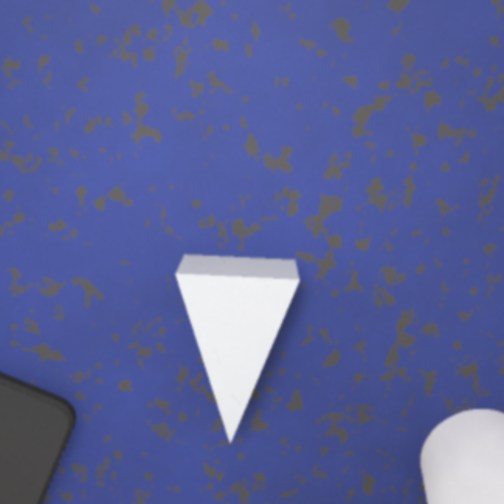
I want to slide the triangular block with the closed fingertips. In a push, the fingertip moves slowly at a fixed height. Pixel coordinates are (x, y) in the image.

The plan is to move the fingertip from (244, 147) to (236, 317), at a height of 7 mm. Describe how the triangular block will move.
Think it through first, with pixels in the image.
In the image, it goes mostly down.
The center of mass is at (236, 323). Projected to the push's height, it's at (236, 316).
The push's line passes through the center of mass.
Pushing down, through the center of mass, slides it with almost no turn.
Answer: It slides along with almost no turn.
